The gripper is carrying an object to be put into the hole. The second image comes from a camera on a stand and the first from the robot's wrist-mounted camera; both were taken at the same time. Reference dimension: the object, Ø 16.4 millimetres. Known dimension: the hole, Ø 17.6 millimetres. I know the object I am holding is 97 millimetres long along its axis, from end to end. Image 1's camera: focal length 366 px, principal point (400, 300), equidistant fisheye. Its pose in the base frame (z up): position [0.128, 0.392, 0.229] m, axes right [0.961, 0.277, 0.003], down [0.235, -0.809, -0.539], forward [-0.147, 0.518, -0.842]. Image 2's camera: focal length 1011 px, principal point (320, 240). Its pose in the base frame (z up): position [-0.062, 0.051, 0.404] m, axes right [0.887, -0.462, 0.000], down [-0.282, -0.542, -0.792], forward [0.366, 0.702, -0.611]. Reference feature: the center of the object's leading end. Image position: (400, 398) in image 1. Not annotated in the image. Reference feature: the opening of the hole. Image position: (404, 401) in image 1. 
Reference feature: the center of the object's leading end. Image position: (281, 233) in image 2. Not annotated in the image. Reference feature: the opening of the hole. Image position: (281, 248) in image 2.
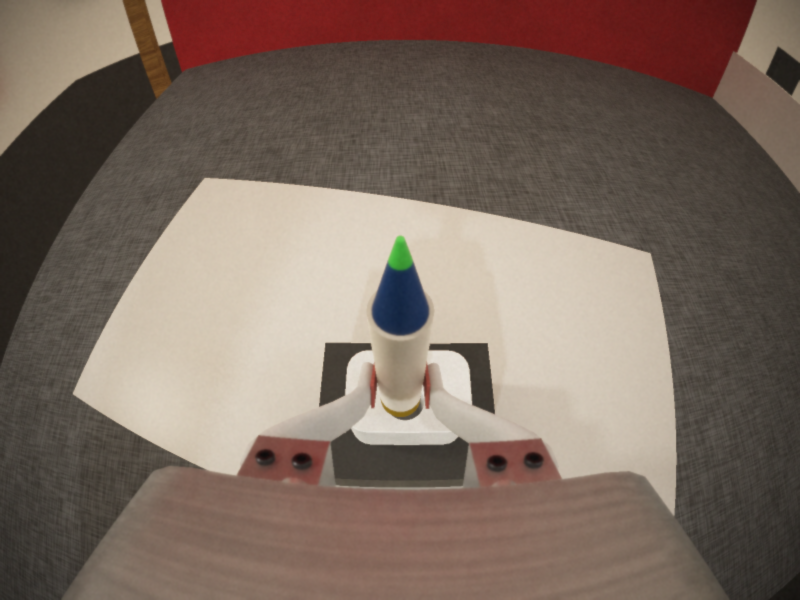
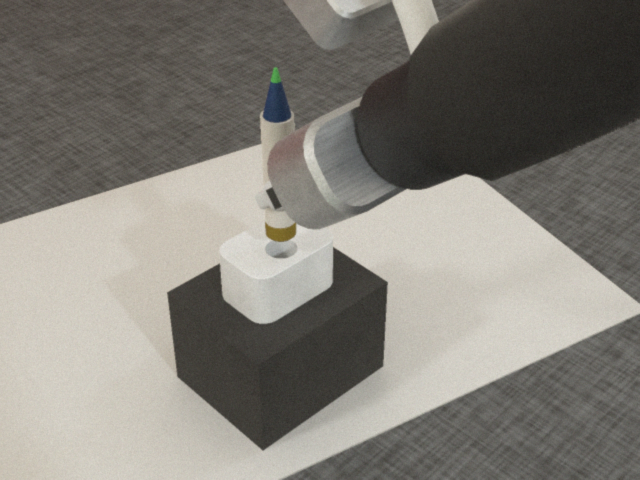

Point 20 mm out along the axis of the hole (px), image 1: (405, 387)
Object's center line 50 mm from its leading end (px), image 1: (400, 348)
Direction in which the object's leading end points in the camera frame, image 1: [0.00, 0.54, 0.84]
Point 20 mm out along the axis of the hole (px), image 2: (280, 218)
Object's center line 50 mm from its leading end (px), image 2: (278, 153)
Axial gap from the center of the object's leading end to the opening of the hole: 12.5 mm
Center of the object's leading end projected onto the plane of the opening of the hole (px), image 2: (281, 252)
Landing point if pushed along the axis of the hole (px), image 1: (400, 407)
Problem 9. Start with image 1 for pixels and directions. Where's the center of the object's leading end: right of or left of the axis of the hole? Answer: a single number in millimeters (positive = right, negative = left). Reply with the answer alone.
-2.0
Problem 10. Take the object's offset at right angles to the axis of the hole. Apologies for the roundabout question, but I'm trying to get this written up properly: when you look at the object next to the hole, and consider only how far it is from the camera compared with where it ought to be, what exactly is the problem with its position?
It's too close to the camera
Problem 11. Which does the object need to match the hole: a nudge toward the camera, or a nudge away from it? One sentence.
It needs a nudge away from the camera.
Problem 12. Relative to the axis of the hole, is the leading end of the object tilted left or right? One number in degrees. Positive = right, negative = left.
0
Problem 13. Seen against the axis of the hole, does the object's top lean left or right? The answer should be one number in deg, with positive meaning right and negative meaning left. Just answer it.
0
